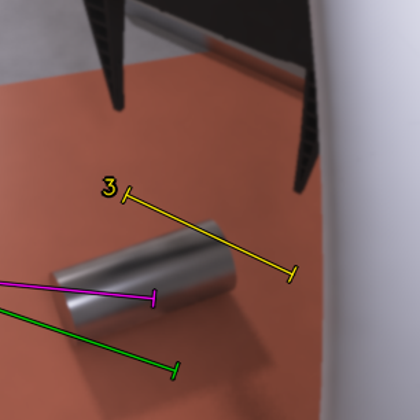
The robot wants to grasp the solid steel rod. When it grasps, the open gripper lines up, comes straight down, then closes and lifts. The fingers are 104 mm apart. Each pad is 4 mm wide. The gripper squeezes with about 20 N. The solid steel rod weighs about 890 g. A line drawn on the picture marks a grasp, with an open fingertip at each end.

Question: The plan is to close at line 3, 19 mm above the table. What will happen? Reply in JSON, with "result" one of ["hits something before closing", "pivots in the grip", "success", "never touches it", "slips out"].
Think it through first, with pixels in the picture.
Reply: Open fingertips: (126, 194) and (292, 274)
Way in: clear.
The fingers overlap it by 16 mm from their tips.
They meet a corner or a slope.
That's too steep for friction to hold.
Answer: {"result": "slips out"}
